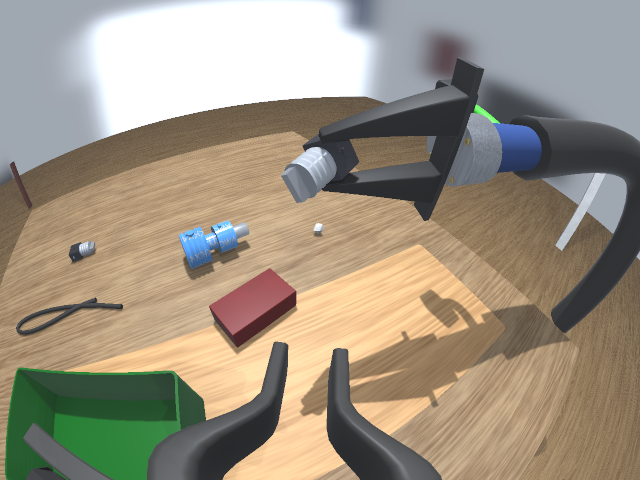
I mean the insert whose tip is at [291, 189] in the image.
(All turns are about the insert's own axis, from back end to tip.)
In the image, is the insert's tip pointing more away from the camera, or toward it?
toward

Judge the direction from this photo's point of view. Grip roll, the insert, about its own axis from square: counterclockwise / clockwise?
counterclockwise

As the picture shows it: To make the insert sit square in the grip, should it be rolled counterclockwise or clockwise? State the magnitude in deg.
clockwise, 31°
